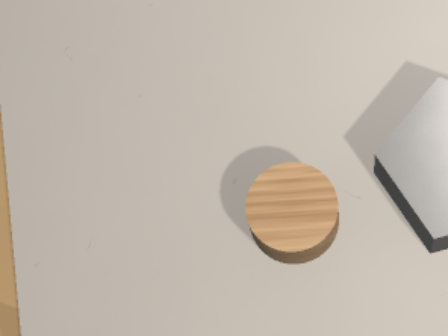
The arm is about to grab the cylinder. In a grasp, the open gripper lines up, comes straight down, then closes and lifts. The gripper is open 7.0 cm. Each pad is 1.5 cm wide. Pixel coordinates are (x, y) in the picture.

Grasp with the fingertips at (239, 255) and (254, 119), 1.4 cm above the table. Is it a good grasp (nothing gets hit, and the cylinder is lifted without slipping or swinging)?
No
